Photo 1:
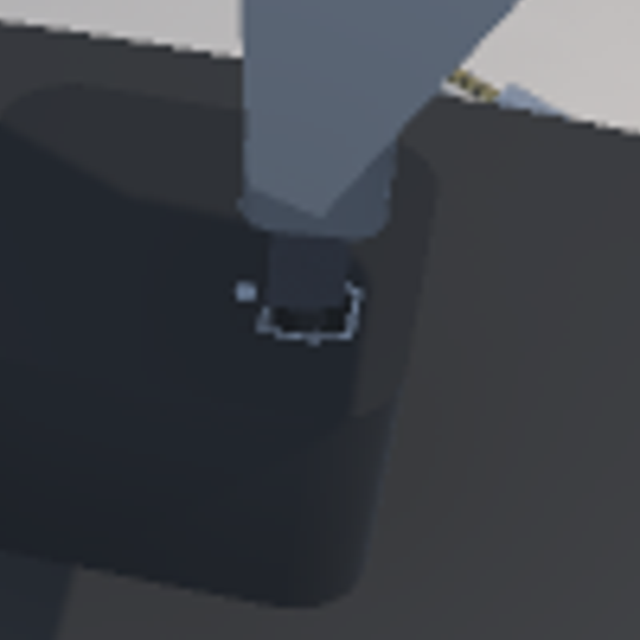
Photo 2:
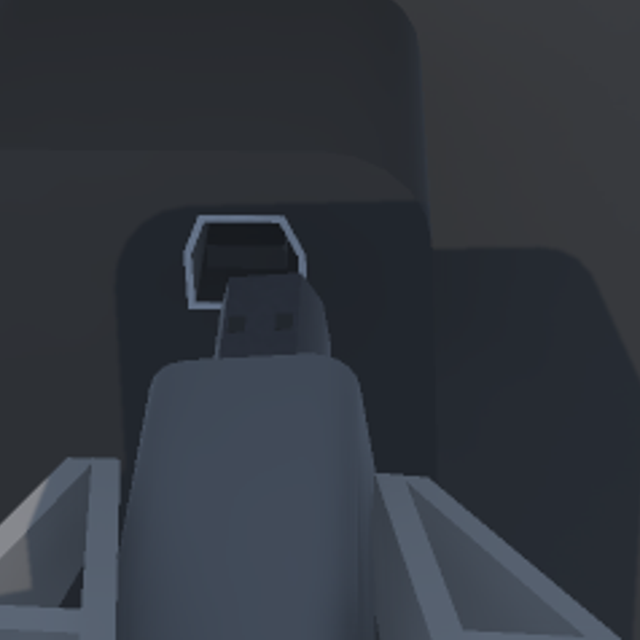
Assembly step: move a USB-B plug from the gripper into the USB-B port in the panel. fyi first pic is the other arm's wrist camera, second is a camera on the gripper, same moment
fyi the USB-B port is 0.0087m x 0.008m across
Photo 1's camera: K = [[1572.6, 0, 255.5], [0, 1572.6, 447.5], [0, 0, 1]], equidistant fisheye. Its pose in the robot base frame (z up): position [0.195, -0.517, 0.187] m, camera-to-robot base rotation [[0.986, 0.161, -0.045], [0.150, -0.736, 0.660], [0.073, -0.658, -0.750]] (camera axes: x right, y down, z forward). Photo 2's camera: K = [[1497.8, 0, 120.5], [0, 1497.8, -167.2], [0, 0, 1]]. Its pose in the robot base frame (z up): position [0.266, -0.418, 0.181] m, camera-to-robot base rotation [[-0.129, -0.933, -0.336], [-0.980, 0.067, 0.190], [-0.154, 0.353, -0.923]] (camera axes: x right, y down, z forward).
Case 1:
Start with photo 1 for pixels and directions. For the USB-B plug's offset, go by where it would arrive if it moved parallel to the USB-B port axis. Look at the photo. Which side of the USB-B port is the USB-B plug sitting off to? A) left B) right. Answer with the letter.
A

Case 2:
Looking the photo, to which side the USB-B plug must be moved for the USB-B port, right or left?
Right

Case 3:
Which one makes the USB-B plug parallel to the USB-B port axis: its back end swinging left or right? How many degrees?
right, 1°

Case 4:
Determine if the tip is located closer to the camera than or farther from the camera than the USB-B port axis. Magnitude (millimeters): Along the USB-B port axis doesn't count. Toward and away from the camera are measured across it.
closer, 2.5 mm

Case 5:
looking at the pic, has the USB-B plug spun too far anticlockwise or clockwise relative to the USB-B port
anticlockwise

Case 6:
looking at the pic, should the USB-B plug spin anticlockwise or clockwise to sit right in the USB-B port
clockwise
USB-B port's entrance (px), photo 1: (311, 306)
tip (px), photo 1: (306, 283)
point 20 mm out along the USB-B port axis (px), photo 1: (332, 148)
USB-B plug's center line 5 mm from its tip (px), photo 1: (310, 245)
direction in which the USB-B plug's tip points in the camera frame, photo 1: [-0.05, 0.66, 0.75]
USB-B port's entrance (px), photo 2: (244, 263)
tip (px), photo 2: (273, 311)
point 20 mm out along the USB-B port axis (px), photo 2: (222, 442)
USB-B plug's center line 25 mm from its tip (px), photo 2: (249, 577)
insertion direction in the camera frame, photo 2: [0.15, -0.35, 0.92]
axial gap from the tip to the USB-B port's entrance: 5.2 mm
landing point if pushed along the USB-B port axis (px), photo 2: (277, 269)
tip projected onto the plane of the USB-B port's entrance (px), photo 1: (301, 322)

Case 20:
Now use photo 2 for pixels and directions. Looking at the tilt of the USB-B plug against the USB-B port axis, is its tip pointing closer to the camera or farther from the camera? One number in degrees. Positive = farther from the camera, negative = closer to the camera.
-1

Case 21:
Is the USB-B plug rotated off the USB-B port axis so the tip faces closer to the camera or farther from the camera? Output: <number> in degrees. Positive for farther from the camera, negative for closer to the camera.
-1
